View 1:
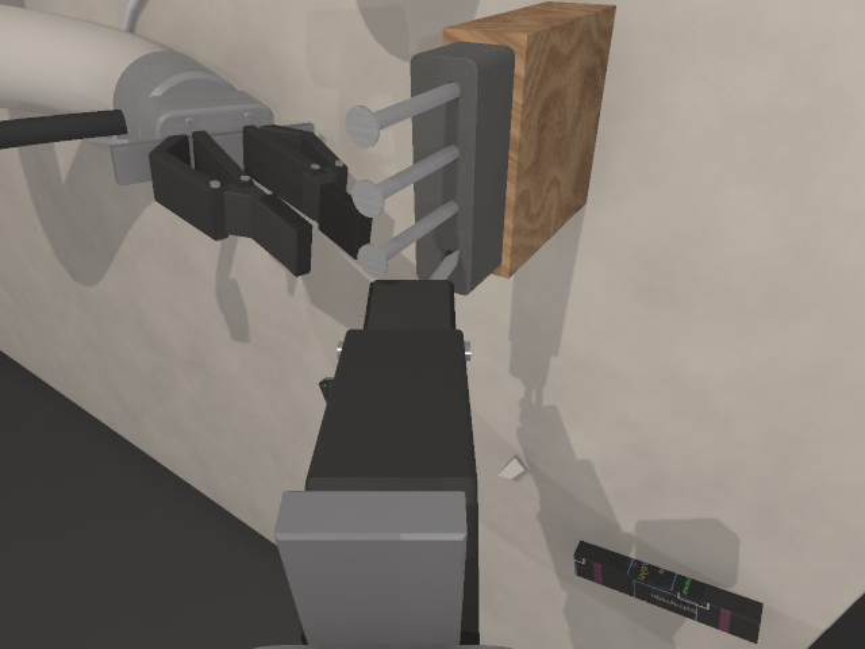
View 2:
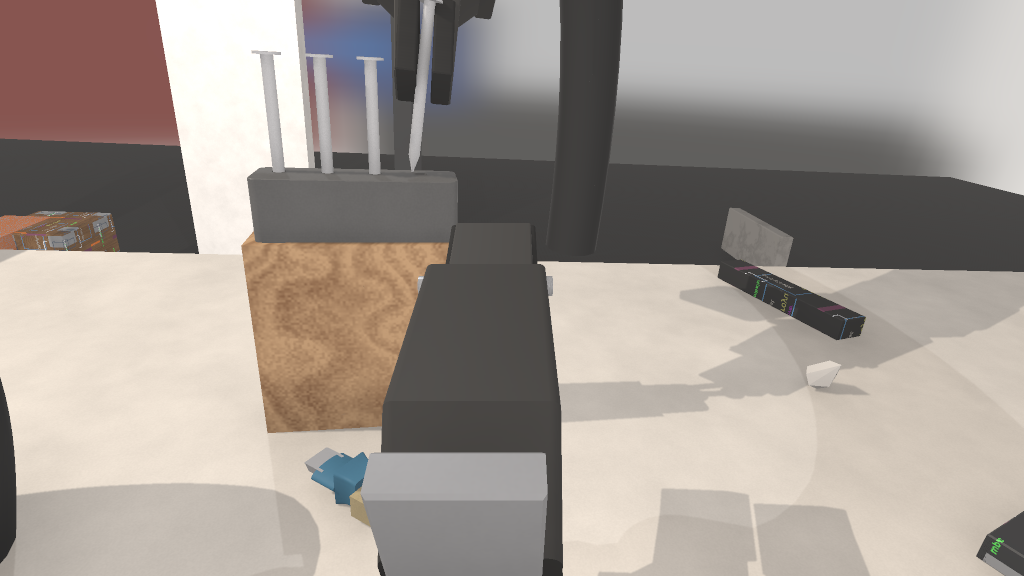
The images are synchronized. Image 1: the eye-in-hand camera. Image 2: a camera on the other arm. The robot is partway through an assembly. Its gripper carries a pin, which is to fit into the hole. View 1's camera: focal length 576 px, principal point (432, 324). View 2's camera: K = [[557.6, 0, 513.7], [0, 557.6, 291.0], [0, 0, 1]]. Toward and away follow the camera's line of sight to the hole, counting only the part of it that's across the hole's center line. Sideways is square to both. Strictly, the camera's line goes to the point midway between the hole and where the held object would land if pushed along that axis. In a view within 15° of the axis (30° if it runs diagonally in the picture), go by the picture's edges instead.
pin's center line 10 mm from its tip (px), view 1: (447, 265)
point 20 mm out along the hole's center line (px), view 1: (421, 280)
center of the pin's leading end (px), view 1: (458, 250)
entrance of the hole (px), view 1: (451, 257)
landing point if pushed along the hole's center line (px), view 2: (412, 172)

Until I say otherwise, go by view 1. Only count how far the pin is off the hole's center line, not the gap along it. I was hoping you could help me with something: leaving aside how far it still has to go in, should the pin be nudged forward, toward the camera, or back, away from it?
back
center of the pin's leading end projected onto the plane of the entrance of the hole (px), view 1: (458, 250)
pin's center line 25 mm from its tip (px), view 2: (418, 112)
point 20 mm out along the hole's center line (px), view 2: (420, 126)

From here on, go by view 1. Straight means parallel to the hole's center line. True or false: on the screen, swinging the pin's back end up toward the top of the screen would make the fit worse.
False

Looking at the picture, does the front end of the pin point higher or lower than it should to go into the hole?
higher
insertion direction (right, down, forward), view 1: [0.54, -0.49, 0.69]
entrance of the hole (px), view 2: (420, 173)
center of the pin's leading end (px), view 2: (412, 171)
